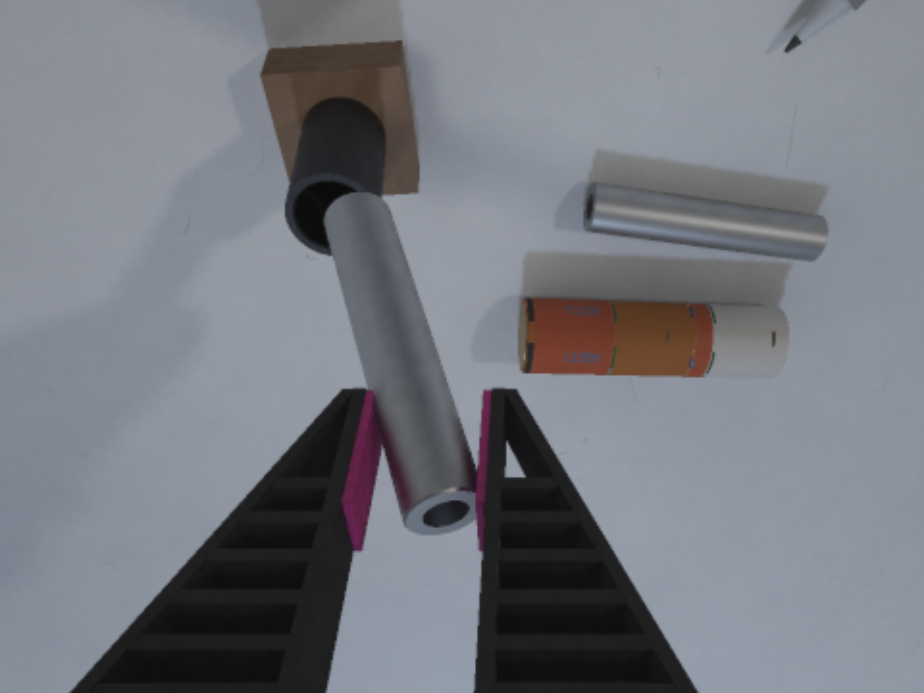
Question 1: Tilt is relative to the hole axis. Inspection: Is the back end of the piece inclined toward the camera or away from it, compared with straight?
The back end is inclined 5° away from the camera.
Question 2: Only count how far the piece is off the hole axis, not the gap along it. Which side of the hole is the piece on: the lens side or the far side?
the lens side
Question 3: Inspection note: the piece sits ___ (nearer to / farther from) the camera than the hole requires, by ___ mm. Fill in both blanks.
Nearer to, 6 mm
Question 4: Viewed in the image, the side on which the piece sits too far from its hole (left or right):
Right
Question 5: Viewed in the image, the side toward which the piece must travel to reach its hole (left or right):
Left
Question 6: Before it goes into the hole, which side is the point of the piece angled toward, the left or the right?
It's angled toward the left.
